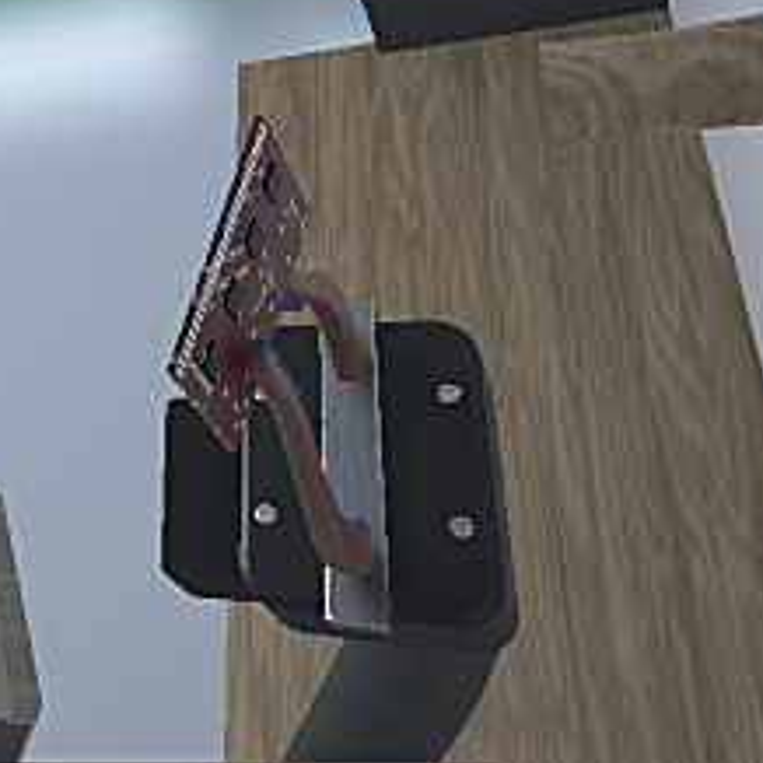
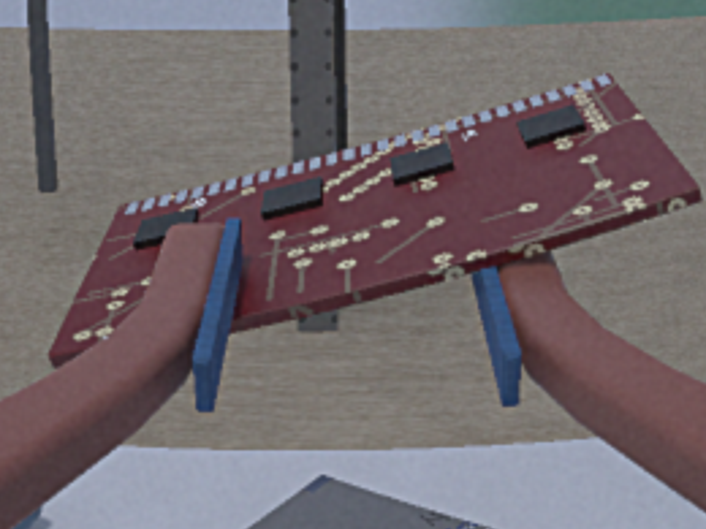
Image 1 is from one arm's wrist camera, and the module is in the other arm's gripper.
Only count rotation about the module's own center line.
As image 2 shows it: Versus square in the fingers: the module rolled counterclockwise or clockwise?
counterclockwise

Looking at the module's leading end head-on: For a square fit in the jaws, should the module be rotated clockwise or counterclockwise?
counterclockwise

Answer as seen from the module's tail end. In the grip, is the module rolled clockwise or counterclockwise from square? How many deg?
counterclockwise, 15°

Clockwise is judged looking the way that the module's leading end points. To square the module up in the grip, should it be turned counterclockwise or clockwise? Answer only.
clockwise
